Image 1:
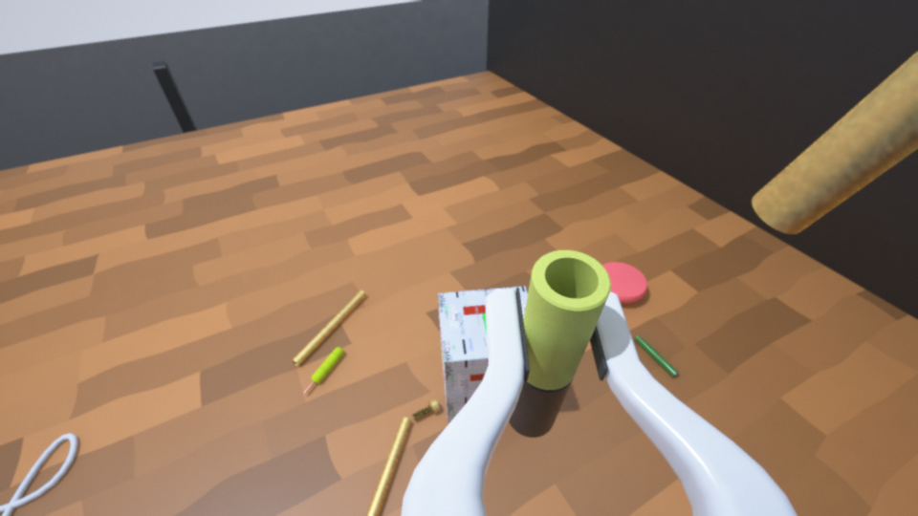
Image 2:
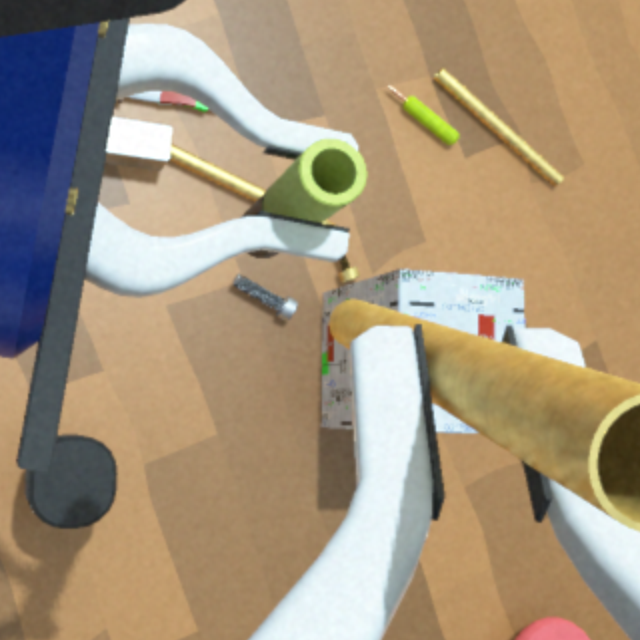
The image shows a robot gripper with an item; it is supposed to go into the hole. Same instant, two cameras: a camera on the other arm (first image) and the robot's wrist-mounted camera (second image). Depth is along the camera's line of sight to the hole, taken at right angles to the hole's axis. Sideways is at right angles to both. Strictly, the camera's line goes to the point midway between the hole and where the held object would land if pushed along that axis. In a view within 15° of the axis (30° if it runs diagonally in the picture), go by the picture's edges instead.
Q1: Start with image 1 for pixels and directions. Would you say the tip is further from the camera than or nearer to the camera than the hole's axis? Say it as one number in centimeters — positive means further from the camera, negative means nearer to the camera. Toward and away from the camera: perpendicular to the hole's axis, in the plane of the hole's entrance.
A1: +2.08
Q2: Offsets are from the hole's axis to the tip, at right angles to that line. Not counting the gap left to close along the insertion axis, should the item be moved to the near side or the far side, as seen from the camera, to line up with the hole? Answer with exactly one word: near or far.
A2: near
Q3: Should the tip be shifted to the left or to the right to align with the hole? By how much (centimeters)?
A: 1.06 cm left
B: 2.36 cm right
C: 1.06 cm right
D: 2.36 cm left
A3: D
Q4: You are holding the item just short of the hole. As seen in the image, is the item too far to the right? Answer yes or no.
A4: Yes
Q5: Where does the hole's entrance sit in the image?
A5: (571, 277)
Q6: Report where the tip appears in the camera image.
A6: (777, 212)
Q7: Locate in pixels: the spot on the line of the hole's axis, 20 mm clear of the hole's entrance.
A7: (598, 188)
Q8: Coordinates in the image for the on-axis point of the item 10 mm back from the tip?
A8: (834, 167)
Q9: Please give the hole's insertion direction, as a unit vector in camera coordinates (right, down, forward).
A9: [0.01, 0.67, 0.74]
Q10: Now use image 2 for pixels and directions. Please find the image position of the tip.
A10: (353, 323)
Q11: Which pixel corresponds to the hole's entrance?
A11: (333, 171)
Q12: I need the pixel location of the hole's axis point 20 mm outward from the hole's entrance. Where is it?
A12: (368, 140)
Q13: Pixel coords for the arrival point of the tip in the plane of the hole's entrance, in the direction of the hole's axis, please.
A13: (332, 330)
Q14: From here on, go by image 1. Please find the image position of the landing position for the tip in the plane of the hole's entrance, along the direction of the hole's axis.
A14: (739, 263)
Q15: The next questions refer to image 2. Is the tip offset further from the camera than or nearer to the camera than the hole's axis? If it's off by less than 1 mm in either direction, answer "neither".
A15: nearer
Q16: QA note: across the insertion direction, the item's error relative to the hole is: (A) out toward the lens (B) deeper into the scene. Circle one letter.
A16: A
